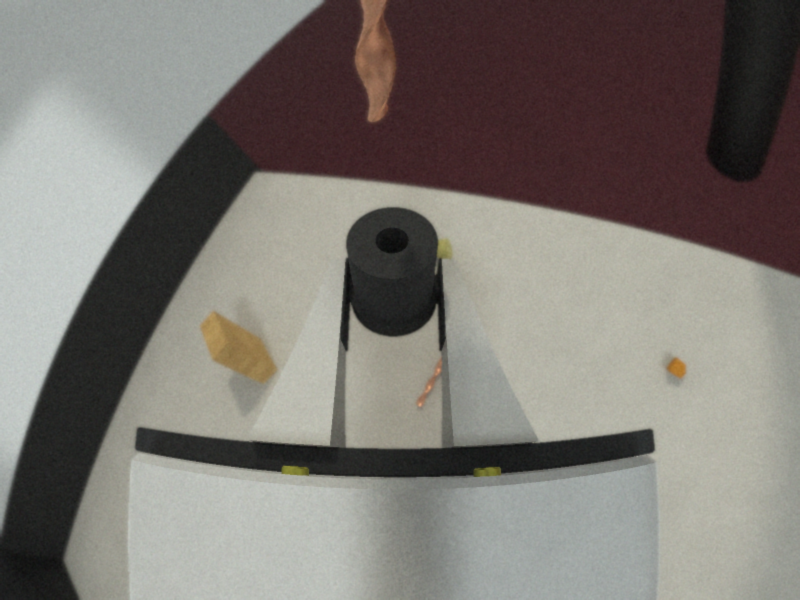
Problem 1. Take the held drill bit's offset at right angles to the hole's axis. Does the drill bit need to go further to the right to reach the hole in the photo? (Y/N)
Y
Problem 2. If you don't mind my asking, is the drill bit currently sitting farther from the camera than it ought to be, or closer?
farther
